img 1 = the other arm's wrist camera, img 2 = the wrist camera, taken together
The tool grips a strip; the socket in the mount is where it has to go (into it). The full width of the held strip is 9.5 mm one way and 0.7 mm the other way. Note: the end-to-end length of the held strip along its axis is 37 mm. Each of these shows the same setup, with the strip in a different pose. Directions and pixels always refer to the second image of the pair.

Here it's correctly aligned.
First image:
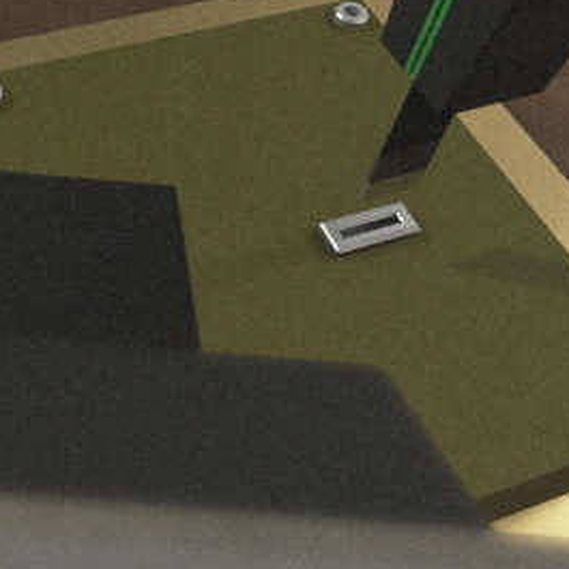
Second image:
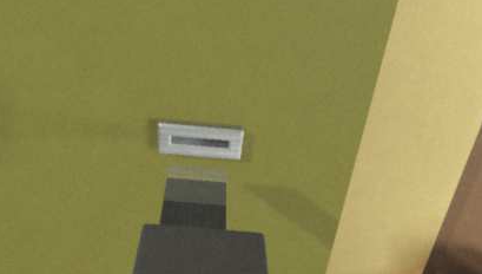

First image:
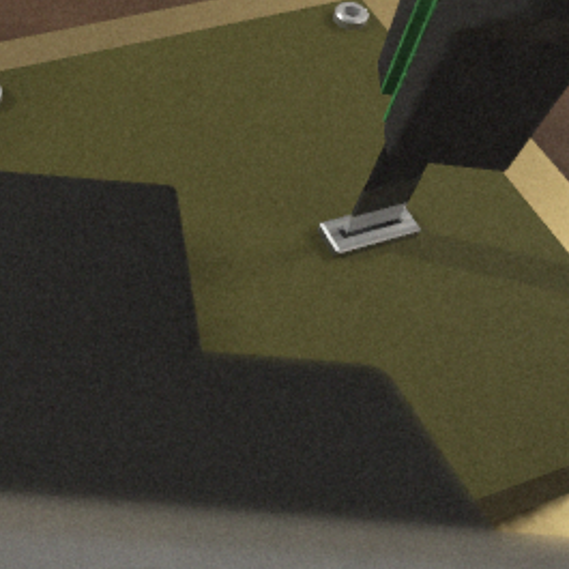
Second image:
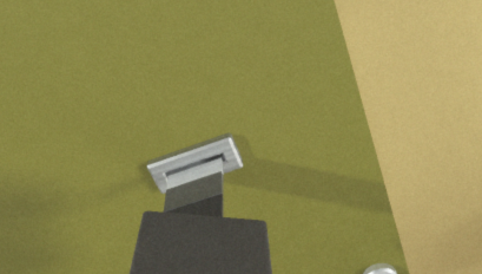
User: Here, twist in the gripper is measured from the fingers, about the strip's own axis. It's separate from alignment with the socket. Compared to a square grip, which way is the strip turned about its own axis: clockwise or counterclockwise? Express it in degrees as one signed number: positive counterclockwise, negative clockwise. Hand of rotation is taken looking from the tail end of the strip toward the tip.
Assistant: 27
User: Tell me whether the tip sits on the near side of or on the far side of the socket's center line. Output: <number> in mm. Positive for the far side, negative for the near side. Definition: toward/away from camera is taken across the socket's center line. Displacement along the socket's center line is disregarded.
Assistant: 0.0
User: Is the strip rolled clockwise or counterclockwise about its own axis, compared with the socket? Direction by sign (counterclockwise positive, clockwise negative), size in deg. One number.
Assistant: 0
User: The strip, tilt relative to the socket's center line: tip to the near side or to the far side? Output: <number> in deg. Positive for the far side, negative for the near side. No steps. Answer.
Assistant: 0
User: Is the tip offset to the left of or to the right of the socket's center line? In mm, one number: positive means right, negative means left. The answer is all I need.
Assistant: 0.1
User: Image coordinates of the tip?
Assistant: (195, 168)
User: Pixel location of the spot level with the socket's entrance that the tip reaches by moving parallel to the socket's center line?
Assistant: (195, 167)
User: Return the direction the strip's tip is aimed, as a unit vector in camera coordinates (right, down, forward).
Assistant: [0.01, -0.57, 0.82]
